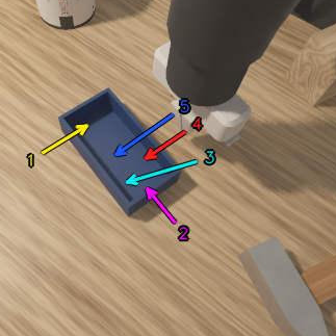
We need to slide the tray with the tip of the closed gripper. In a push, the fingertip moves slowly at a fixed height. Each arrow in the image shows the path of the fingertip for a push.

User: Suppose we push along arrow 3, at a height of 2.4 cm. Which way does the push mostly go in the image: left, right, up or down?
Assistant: left

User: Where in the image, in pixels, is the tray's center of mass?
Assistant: (117, 151)

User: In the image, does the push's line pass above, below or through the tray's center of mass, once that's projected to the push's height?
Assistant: Below it

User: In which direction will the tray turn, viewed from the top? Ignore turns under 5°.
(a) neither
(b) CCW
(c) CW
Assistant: c
